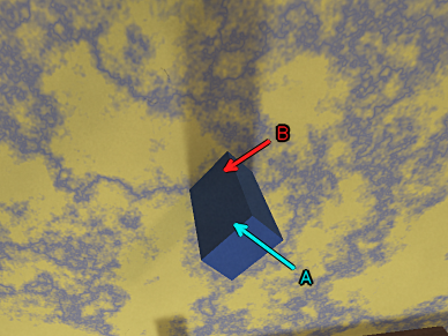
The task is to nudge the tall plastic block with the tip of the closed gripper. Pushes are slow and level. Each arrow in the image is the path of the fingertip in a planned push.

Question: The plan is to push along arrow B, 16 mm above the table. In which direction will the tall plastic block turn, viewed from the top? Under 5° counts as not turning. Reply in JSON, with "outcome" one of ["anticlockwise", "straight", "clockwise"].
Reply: {"outcome": "anticlockwise"}
